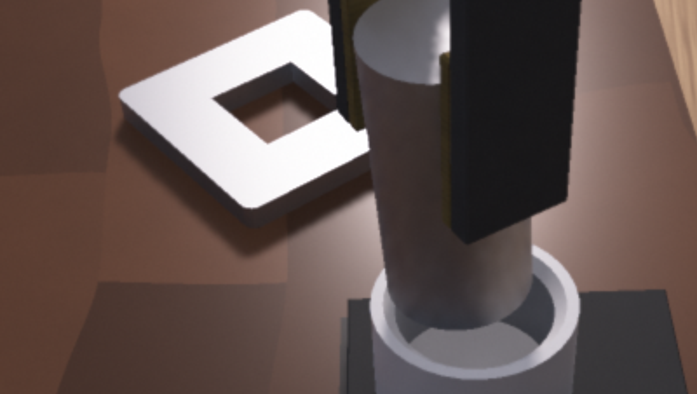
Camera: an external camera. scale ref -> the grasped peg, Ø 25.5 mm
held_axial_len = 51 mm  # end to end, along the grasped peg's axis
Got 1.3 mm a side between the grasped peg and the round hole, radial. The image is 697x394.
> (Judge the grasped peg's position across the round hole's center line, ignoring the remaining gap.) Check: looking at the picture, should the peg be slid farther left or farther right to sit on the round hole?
Farther right

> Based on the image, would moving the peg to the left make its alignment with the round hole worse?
Yes

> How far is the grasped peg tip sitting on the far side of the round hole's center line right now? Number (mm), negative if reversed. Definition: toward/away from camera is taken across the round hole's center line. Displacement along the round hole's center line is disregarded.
3.5

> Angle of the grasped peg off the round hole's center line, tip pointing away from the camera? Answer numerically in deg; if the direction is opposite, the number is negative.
1

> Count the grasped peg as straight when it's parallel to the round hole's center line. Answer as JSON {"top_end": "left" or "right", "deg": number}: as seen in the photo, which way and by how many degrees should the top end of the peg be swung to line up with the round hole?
{"top_end": "right", "deg": 3}

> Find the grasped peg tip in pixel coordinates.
[459, 277]

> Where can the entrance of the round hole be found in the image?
[474, 301]

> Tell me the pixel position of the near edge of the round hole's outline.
[474, 360]

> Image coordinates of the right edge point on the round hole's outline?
[555, 302]

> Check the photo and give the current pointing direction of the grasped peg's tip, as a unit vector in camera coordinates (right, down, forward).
[0.06, 0.67, 0.74]

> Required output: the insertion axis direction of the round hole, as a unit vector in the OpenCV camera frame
[0.00, 0.69, 0.72]

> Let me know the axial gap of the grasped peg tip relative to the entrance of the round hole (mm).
2.5

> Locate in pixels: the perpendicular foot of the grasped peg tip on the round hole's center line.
[475, 291]

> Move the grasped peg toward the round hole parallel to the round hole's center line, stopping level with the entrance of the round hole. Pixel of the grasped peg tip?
[459, 287]

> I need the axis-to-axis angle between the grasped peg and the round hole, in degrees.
4
